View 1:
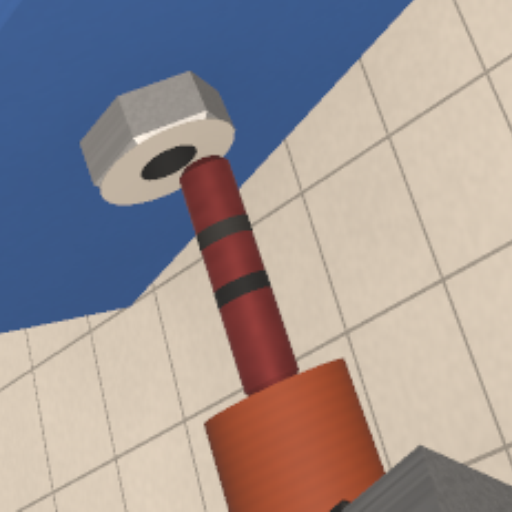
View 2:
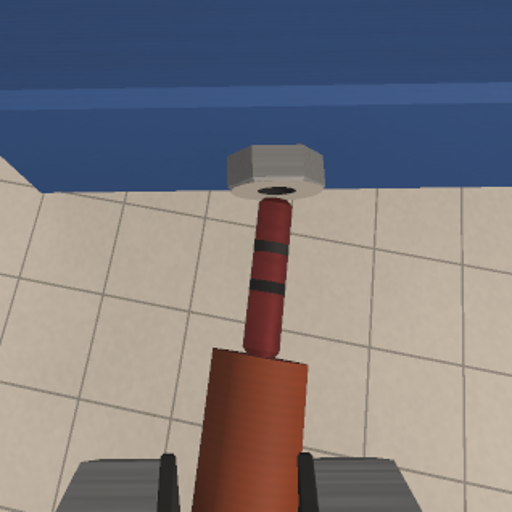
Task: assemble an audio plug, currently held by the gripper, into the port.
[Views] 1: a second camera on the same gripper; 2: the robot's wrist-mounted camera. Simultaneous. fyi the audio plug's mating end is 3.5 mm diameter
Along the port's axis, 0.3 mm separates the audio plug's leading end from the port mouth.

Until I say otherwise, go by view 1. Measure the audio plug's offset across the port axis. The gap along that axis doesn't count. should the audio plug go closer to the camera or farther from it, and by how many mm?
closer to the camera, 1.7 mm

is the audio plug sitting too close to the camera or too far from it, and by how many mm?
too far from the camera, 1.7 mm

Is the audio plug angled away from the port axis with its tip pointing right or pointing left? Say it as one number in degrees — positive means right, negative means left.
+5

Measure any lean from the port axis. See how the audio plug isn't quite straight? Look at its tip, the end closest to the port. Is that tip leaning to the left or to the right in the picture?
Right

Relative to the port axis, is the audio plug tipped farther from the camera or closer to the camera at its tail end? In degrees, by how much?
8 degrees farther

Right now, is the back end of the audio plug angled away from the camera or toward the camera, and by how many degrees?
Away from the camera, 8 degrees
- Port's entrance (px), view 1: [168, 162]
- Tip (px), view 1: [201, 163]
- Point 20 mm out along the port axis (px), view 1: [300, 495]
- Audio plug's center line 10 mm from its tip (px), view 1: [252, 320]
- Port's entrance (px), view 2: [276, 190]
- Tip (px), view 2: [276, 199]
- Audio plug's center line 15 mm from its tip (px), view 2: [259, 368]
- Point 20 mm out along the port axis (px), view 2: [289, 435]
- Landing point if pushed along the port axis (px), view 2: [276, 196]
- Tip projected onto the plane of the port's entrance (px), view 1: [199, 158]

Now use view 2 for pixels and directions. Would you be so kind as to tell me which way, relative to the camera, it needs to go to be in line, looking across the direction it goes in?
Toward the camera

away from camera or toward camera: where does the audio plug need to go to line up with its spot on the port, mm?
toward camera, 2.6 mm
